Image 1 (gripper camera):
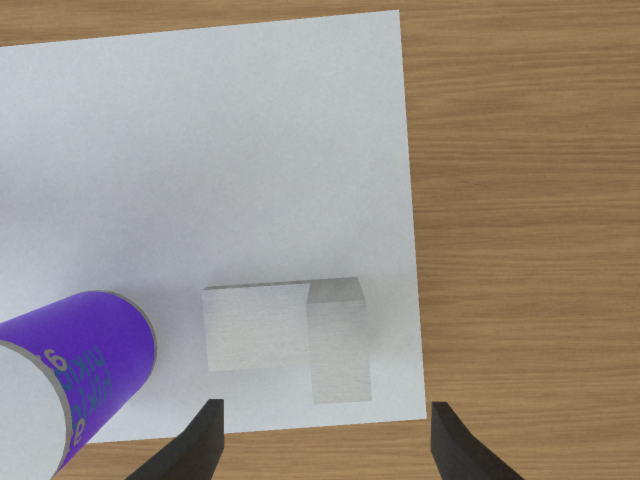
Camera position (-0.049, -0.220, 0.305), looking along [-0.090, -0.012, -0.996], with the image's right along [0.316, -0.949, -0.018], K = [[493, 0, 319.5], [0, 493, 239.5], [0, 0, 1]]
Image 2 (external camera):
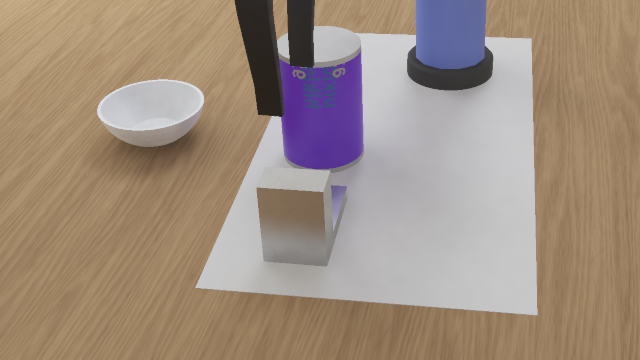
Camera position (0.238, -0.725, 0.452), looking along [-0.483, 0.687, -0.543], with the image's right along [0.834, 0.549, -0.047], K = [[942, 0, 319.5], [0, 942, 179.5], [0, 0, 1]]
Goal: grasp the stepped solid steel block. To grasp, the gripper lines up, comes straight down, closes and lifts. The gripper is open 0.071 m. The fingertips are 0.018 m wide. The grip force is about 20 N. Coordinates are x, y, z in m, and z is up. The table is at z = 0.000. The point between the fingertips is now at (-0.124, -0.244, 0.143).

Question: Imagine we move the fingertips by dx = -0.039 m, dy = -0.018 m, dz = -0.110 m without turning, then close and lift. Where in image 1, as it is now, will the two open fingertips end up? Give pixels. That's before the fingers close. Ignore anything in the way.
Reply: (273, 406) and (397, 407)

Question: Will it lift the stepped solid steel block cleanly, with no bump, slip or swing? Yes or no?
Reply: No
